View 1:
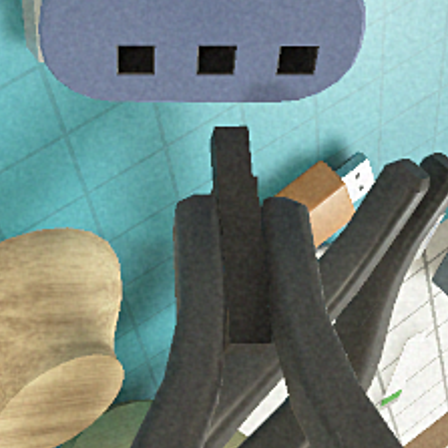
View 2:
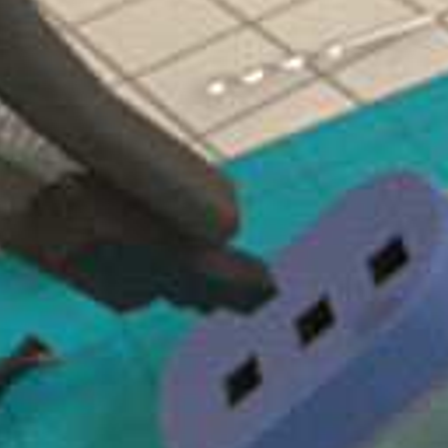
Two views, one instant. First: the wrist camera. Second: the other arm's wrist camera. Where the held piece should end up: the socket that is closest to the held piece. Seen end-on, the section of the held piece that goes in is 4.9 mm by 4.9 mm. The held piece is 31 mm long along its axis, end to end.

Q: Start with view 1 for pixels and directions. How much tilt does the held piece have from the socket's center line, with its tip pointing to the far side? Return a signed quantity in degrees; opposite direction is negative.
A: -22

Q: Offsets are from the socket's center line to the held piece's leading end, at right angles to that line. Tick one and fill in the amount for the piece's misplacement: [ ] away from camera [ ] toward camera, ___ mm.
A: Away from camera, 4 mm

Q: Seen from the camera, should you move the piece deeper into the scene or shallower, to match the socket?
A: Shallower

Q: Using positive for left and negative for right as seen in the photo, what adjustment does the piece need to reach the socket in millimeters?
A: +1 mm

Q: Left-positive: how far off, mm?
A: -1 mm
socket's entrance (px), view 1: (215, 60)
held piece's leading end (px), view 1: (228, 132)
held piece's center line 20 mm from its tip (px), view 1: (239, 268)
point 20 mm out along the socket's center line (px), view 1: (225, 155)
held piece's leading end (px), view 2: (257, 288)
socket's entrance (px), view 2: (314, 321)
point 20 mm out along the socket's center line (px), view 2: (191, 242)
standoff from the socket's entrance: 12 mm
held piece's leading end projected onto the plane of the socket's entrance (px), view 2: (328, 334)
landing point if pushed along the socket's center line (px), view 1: (223, 78)
